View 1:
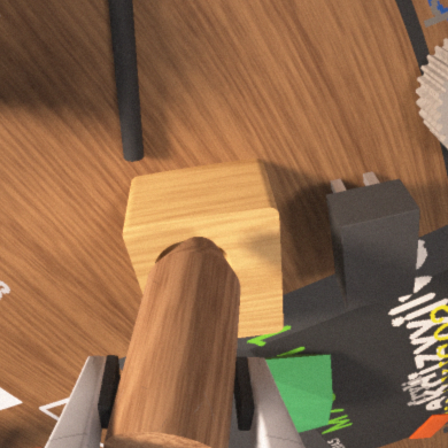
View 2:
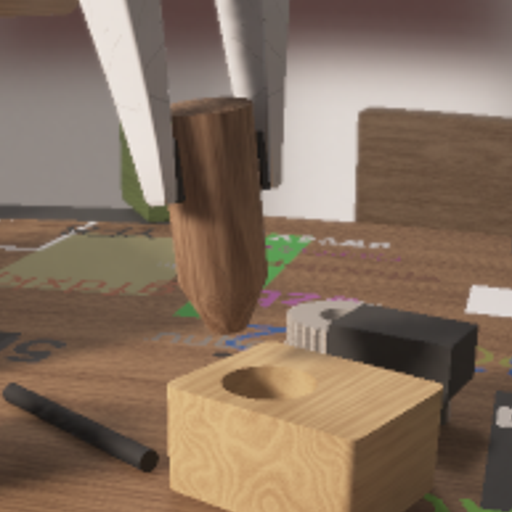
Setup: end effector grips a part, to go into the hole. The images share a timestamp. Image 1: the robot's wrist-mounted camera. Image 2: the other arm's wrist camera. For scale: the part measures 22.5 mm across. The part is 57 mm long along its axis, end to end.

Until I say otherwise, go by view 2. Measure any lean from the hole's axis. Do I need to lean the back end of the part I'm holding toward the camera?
No.
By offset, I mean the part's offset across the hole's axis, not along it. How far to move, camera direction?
12.7 mm toward the camera.
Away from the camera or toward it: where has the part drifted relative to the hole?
Away from it
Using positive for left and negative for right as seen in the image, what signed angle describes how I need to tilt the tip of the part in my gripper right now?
6°
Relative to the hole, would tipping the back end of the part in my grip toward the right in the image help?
Yes
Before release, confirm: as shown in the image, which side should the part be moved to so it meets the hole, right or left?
Right
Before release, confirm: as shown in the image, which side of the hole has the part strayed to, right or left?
Left
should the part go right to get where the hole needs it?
yes
